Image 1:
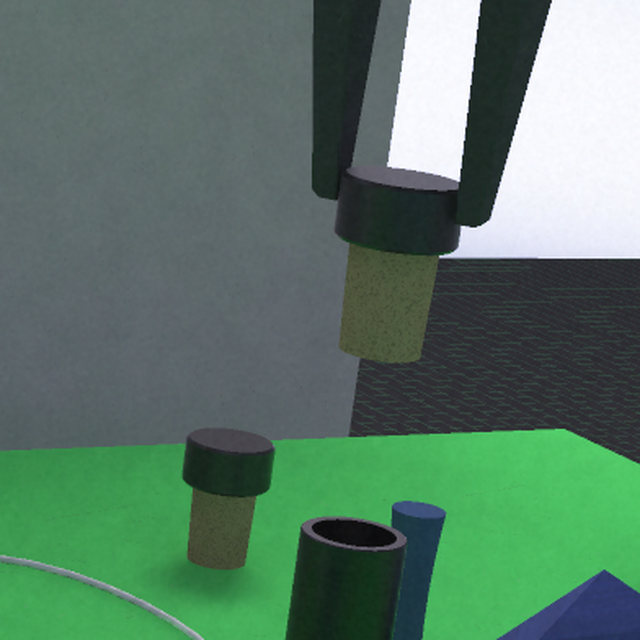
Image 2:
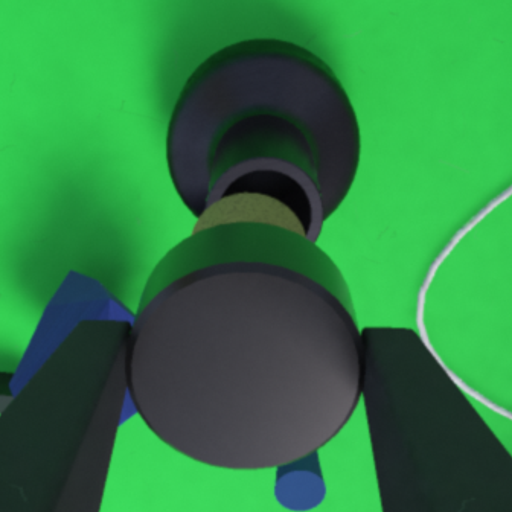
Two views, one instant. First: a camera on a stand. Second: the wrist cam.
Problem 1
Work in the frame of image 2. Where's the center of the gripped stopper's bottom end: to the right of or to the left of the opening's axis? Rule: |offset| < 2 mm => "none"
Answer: left
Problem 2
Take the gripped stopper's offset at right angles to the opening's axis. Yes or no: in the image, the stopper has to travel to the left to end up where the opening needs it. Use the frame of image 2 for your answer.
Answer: No
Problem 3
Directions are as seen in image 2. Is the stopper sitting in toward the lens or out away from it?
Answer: in
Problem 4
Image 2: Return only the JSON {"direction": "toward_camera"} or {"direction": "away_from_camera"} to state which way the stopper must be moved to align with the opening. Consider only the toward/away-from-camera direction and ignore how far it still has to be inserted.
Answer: {"direction": "away_from_camera"}
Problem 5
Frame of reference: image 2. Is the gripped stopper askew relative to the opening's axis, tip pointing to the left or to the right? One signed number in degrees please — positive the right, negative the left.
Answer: 0
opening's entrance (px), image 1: (354, 533)
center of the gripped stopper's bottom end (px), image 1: (379, 351)
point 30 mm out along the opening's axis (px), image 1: (370, 424)
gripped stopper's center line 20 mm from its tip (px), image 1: (390, 274)
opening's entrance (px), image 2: (264, 216)
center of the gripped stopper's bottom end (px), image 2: (248, 250)
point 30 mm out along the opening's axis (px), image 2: (265, 264)
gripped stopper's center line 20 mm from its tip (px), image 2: (246, 297)
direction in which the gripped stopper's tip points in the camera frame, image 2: [0.03, -0.49, 0.87]
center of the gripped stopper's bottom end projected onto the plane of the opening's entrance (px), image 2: (250, 167)
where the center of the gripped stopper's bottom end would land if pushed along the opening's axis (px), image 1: (350, 546)
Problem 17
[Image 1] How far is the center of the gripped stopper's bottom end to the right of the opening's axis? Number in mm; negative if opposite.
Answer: -0.4
